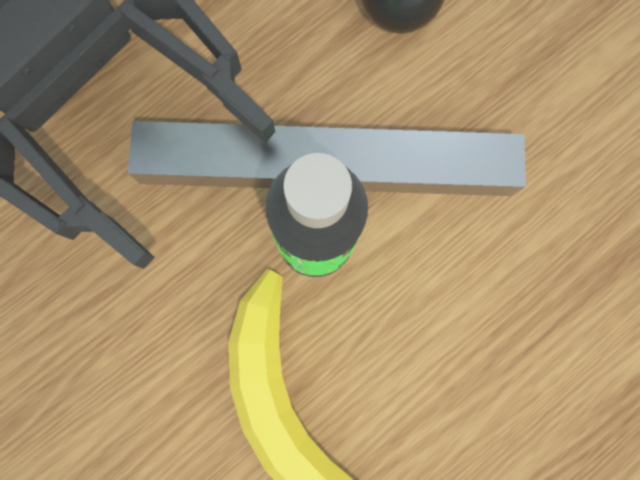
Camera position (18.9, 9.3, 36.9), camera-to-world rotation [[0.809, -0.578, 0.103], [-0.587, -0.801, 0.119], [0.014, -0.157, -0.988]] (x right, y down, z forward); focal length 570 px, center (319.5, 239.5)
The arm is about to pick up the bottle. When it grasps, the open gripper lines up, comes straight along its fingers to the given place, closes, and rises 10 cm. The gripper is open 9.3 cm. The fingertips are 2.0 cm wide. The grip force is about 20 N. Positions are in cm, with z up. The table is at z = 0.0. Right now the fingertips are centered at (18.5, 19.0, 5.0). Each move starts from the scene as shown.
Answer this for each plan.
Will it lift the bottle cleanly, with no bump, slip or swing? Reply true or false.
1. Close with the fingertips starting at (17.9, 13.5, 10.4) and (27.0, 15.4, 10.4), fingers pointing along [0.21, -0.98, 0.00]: true
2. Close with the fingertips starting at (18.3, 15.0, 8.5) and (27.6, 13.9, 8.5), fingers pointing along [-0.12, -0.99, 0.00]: true
